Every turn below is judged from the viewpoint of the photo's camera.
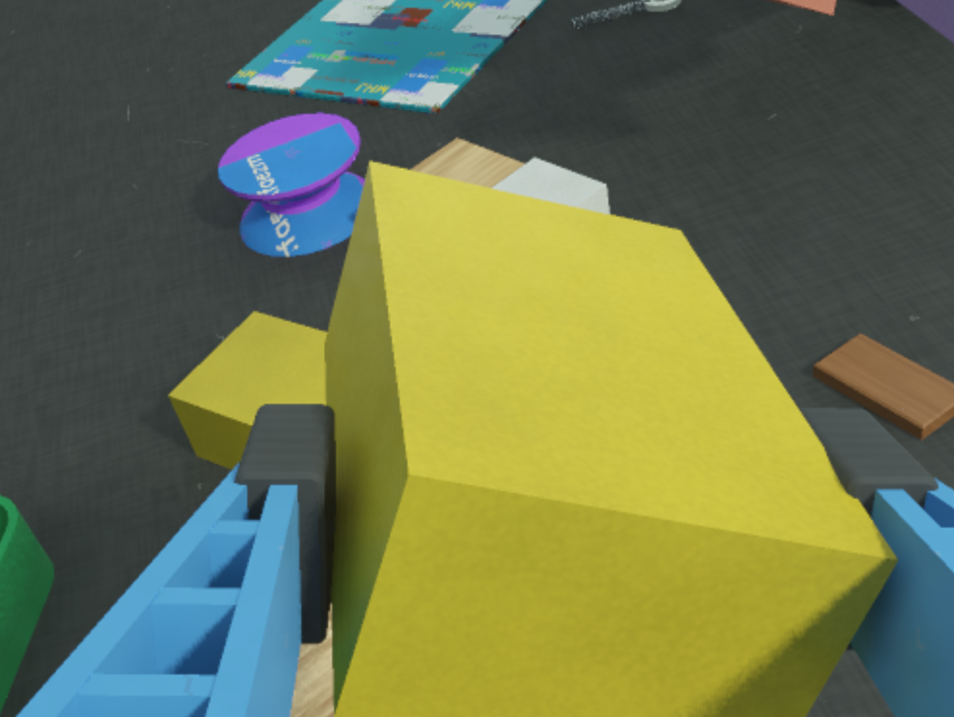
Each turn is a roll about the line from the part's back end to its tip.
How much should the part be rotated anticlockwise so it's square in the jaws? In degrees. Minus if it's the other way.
14
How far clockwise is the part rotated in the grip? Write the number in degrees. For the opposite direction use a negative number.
14
